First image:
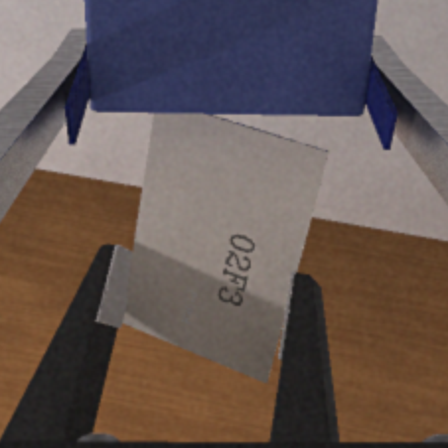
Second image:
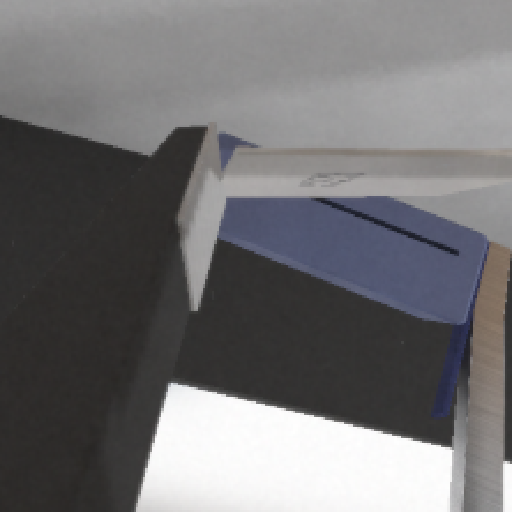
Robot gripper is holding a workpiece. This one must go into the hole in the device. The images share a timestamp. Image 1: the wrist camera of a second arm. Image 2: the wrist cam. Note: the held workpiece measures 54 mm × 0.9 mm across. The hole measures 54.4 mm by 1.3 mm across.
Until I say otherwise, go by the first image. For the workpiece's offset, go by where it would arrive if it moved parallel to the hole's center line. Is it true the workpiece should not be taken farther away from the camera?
Yes

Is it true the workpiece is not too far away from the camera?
No

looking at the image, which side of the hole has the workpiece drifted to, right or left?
right

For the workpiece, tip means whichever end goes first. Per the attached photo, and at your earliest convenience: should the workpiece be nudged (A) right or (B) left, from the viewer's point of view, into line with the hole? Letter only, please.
B

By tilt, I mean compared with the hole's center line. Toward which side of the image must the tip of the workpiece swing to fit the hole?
Left

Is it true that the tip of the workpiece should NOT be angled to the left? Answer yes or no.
no
